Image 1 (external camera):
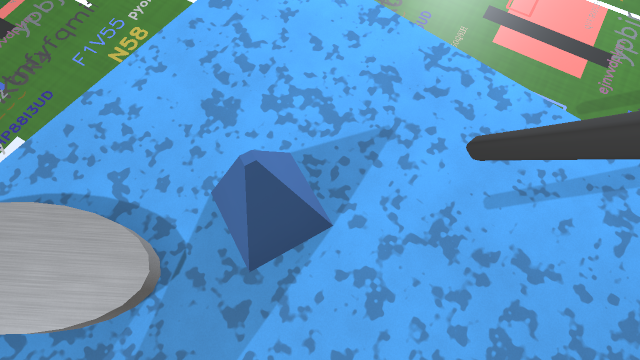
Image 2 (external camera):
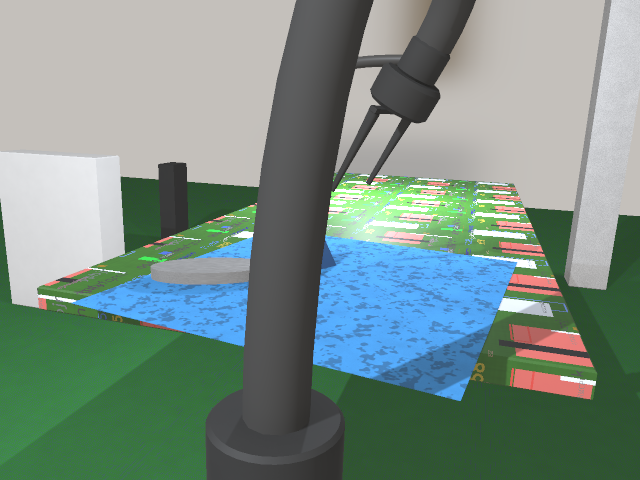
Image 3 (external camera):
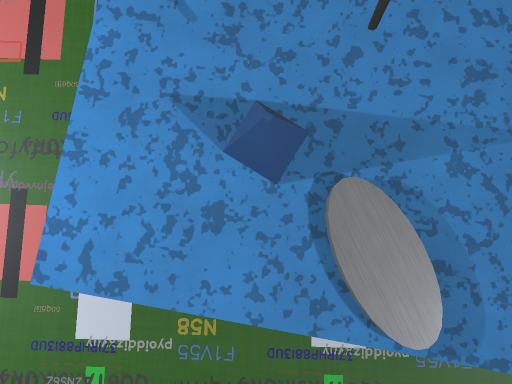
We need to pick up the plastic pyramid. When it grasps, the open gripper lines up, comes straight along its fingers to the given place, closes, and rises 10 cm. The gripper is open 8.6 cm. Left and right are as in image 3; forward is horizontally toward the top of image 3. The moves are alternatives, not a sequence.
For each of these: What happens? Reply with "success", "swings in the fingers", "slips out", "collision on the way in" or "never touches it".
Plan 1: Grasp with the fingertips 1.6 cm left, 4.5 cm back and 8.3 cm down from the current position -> slips out
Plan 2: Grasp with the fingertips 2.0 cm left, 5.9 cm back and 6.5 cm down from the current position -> success
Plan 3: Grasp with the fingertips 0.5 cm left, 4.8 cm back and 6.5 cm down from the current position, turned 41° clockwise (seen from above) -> never touches it
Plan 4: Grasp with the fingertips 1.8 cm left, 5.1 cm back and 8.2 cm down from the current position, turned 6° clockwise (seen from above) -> success
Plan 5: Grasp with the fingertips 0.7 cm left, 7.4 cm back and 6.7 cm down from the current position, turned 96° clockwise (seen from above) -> never touches it
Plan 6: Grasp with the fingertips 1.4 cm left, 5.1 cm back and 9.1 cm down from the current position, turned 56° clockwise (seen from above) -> slips out
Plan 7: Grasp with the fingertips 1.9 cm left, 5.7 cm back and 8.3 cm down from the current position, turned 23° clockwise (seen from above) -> success
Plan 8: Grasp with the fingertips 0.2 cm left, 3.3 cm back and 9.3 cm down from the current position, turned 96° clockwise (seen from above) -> collision on the way in
